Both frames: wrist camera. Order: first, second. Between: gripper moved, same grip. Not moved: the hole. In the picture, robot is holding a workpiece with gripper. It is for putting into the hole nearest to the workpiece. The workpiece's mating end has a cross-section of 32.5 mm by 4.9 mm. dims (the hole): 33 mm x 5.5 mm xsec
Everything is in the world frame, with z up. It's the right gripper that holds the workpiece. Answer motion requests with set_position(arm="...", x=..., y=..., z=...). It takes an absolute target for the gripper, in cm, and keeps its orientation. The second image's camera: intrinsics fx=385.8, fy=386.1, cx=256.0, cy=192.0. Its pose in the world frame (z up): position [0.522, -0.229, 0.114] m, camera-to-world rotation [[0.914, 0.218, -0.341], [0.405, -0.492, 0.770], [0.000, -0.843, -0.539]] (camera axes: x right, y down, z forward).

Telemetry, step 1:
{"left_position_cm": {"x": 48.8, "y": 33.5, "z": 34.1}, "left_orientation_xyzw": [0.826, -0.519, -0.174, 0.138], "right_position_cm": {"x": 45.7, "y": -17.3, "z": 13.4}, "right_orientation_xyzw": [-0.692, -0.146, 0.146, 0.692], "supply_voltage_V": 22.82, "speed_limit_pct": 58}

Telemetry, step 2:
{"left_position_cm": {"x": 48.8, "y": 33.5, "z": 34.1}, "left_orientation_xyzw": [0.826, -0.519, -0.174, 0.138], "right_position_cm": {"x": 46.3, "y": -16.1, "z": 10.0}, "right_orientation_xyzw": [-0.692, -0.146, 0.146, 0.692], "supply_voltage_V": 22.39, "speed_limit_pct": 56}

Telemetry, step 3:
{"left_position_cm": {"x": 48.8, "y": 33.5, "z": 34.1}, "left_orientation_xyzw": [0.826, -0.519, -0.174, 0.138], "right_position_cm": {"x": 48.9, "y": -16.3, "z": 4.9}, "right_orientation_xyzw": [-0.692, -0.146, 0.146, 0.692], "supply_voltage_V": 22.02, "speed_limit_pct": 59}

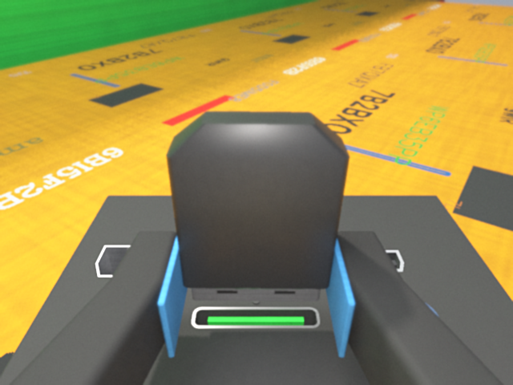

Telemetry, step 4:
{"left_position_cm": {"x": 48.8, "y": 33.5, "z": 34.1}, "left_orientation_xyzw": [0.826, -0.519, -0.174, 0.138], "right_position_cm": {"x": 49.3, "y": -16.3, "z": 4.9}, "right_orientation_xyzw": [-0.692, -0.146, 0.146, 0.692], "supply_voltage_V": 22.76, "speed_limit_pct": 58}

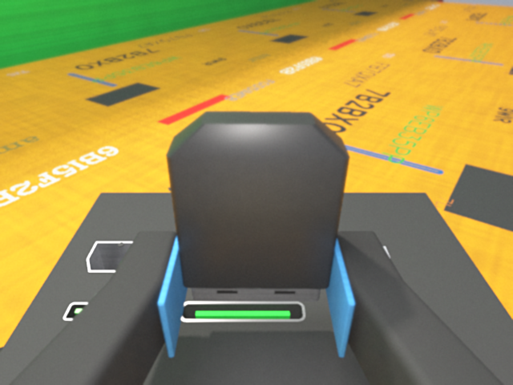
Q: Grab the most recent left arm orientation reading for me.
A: [0.826, -0.519, -0.174, 0.138]
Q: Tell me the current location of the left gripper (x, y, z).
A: {"x": 48.8, "y": 33.5, "z": 34.1}
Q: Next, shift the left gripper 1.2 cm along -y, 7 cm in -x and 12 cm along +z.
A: set_position(arm="left", x=41.8, y=32.3, z=46.1)
